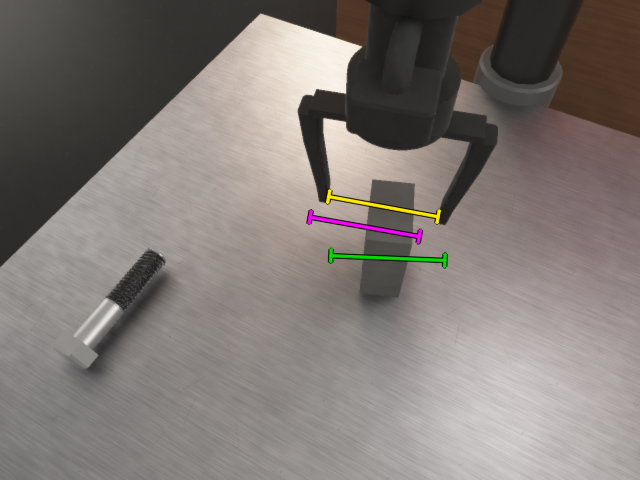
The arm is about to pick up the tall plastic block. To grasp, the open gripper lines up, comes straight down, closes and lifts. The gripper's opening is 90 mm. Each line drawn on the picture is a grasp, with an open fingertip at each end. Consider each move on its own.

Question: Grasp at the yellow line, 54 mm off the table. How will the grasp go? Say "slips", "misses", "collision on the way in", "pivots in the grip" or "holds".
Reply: holds

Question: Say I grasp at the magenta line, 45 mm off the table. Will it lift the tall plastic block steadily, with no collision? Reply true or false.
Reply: true
